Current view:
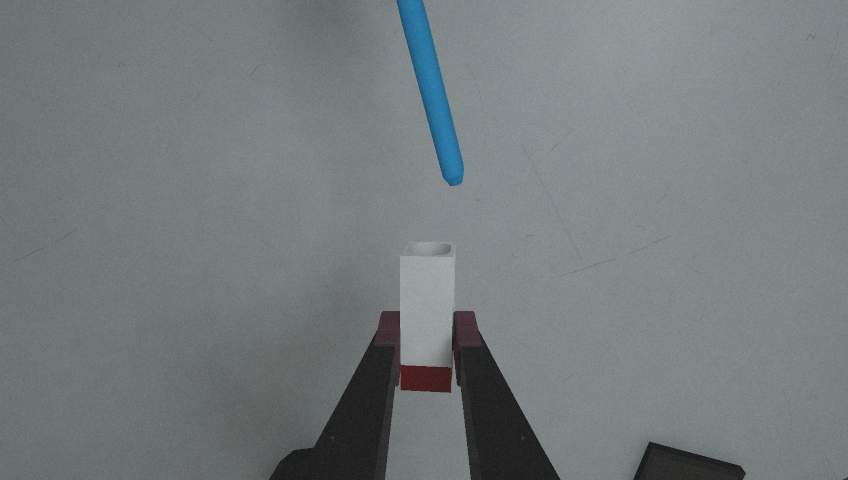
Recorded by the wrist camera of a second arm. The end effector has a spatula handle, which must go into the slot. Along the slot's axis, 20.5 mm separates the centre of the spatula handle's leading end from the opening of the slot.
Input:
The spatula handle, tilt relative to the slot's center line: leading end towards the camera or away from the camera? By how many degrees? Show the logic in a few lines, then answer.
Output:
If it were straight, the spatula handle would be seen about 86° from end-on
It's seen about 74° from end-on
Its rear end leans 86 - 74 = 12° towards the camera, so its leading end points away from the camera
=> 12° away

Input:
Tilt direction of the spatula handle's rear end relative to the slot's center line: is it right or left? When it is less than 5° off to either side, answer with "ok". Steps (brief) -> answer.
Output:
Leading end at (456,182)
50 mm back along its center line: (418,34)
If it were straight, that would be at (459,32)
The difference has a component of 40.2 px left
At about 3.06 px/mm, that's 40.2 / 3.06 = 13.1 mm
Its rear end leans asin(13.1 / 50) = 15° that way, so its leading end points right
=> left

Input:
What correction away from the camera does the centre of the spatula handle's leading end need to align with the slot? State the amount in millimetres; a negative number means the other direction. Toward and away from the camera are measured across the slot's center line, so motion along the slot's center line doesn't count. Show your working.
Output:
Leading end at (456,182), slot at (429,248)
Gap along the axis ≈ 20.5 mm
Pushed straight in, it lands at (455,237)
Its miss has a component of 10.7 px away from the camera
Scale that way ≈ 0.57 px/mm
Offset = 10.7 / 0.57 = 18.8 mm
=> -18.8

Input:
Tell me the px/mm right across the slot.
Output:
3.0

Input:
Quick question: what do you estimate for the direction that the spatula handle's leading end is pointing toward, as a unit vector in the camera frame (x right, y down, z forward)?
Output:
[0.26, 0.89, 0.38]

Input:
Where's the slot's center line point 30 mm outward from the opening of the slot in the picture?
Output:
(430,155)

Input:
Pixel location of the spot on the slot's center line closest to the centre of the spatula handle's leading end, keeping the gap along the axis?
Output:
(430,185)
